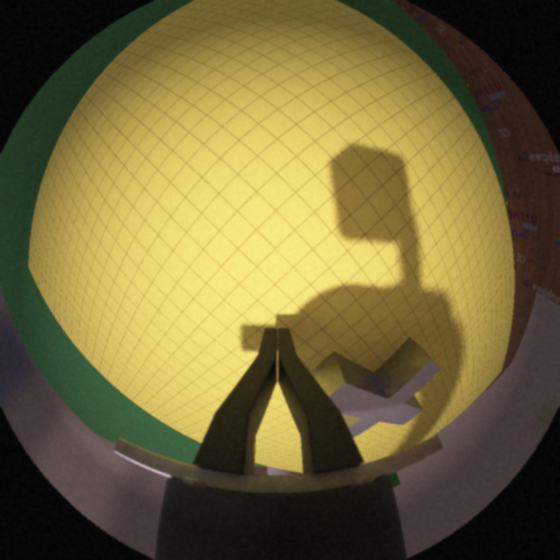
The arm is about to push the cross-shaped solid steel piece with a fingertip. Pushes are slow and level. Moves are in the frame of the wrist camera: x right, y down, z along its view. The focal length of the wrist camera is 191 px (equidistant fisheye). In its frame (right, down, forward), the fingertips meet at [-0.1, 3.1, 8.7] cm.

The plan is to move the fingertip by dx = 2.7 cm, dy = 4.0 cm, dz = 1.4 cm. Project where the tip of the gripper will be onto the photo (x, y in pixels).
[322, 394]

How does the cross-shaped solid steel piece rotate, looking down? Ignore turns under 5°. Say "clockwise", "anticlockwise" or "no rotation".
anticlockwise

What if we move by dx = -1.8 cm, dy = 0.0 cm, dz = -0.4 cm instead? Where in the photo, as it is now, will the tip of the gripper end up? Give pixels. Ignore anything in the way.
[238, 345]

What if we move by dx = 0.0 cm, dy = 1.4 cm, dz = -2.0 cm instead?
[276, 391]

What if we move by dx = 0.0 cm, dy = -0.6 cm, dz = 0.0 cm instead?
[277, 332]
